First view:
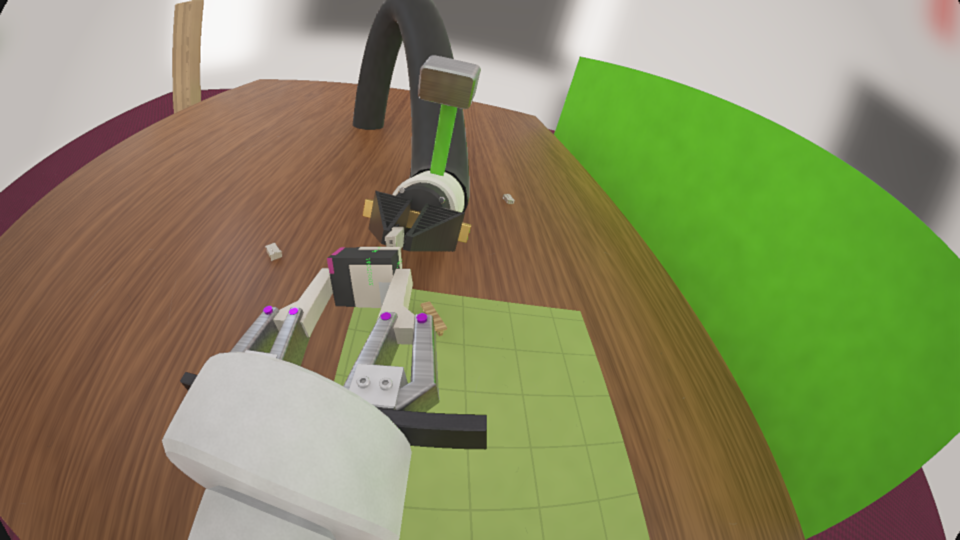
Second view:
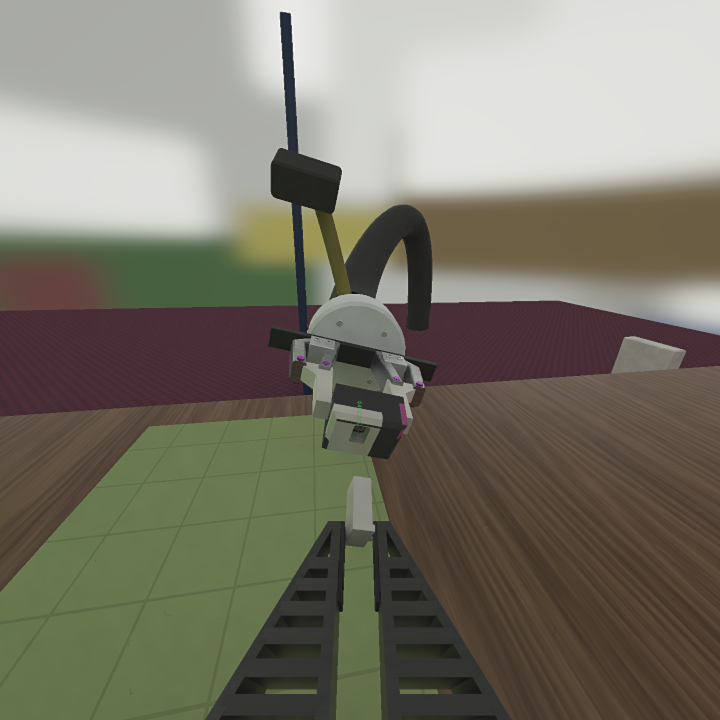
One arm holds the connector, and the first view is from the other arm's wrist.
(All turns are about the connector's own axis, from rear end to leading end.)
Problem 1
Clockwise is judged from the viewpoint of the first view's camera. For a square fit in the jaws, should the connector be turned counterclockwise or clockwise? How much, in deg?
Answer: clockwise, 15°

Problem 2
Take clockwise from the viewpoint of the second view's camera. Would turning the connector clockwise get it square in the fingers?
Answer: no

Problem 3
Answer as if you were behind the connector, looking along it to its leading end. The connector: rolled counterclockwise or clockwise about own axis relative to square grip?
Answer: clockwise

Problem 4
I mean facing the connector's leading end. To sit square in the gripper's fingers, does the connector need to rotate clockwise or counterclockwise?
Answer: clockwise

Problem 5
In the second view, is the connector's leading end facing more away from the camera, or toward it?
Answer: away
